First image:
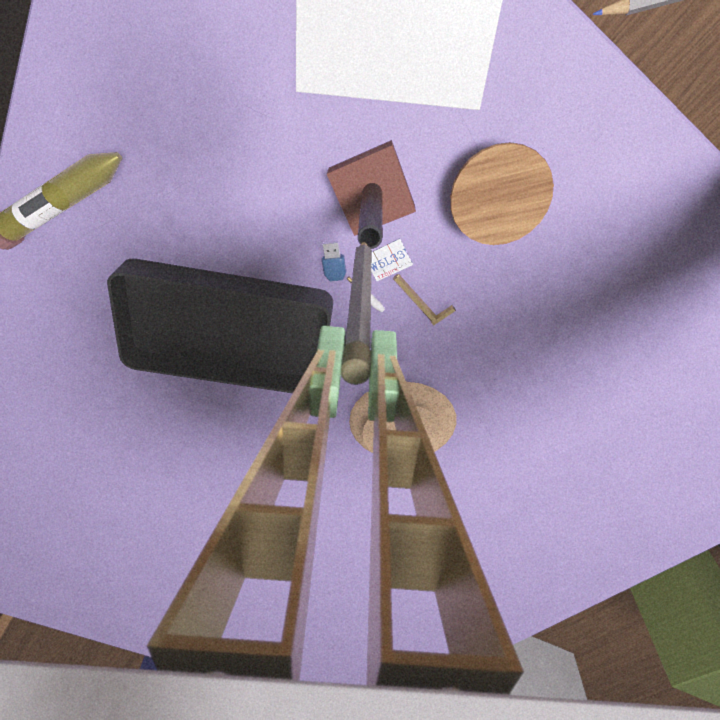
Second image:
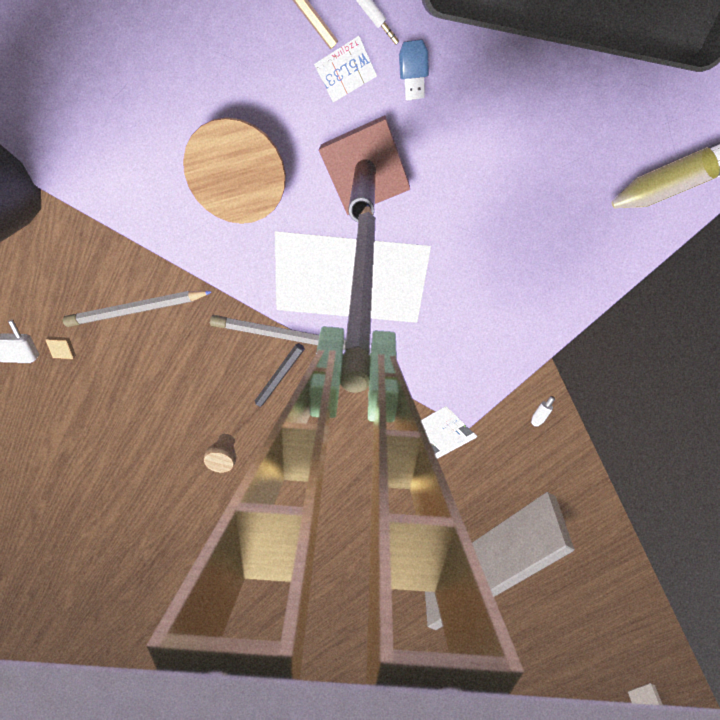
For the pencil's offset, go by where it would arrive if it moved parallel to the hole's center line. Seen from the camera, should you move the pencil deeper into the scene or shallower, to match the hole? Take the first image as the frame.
Shallower
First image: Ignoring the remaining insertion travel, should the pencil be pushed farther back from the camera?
No.
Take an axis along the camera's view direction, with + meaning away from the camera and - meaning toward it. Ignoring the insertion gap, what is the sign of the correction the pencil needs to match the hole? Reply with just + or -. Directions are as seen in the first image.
-
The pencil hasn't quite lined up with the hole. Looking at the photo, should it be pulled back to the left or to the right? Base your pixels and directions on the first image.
It should be pulled back to the right.
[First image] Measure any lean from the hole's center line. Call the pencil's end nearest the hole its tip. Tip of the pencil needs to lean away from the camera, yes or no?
No
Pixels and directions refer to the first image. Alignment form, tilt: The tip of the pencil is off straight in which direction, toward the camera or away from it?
The tip is off straight by 5° away from the camera.
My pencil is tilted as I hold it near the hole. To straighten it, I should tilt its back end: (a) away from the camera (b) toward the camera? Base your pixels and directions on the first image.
a
